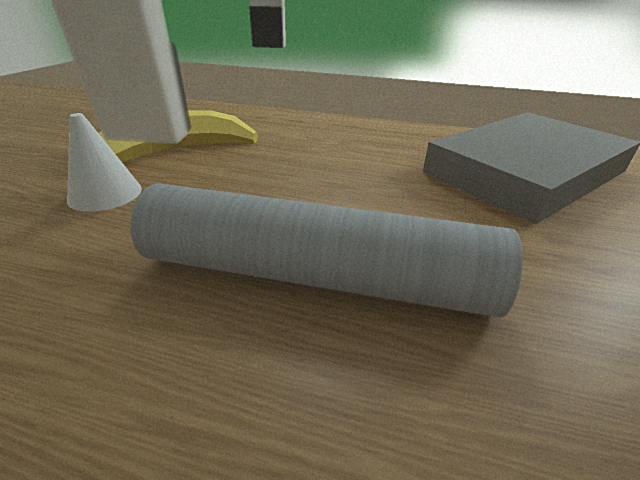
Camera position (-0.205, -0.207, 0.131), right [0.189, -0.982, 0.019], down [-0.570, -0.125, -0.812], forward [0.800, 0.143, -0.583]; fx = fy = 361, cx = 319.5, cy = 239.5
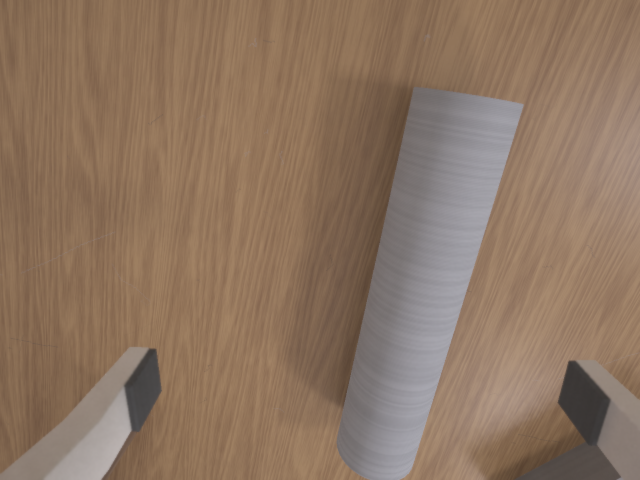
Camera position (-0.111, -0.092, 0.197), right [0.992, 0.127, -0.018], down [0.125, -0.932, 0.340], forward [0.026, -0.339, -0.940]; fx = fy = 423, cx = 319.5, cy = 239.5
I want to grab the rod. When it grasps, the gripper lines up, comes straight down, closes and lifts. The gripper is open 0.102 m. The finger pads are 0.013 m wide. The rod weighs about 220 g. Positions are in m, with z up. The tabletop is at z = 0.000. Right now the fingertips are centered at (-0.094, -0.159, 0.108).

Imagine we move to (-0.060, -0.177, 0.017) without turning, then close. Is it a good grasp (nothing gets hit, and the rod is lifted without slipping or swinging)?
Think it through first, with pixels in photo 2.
Open fingertips: (303, 288) and (519, 294)
Their height above the table: 0.017 m
Way in: clear.
The fingers overlap it by 0.025 m from their tips.
Width at the pads: 0.043 m
Once gripped, the pads press on it about 5° from head-on.
Weight: about 220 g
Center of mass: (413, 299), 0.002 m horizontally from the middle of where it's gripped
The pads can hold that.
Answer: Yes.
